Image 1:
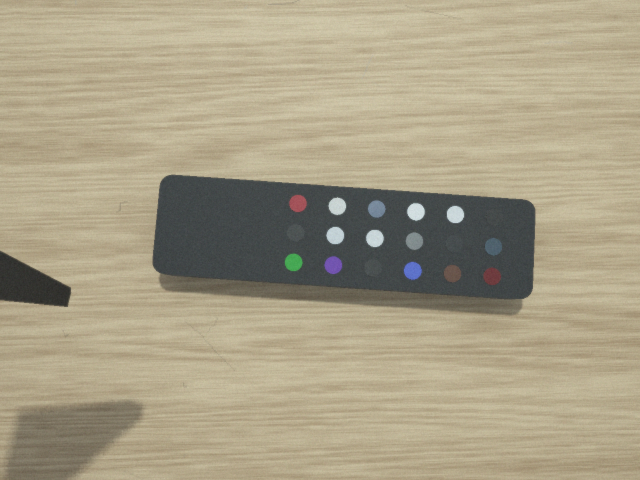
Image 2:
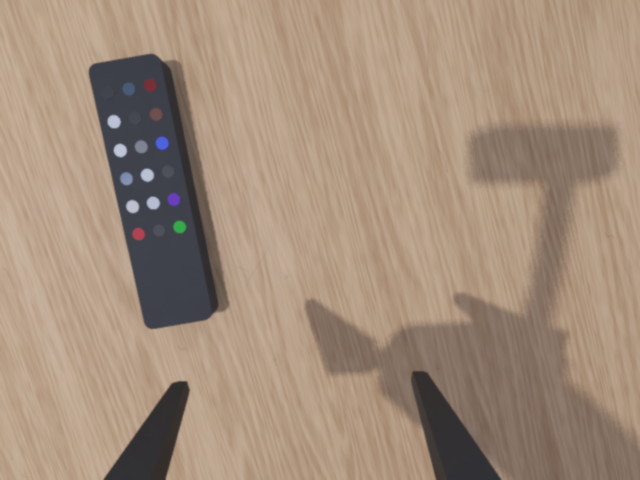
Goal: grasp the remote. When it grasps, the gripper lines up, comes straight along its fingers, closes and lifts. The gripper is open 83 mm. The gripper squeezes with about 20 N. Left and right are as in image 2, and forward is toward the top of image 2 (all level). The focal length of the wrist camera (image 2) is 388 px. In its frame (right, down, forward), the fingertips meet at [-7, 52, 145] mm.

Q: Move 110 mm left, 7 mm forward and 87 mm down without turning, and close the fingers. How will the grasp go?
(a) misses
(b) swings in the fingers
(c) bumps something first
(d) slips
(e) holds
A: c
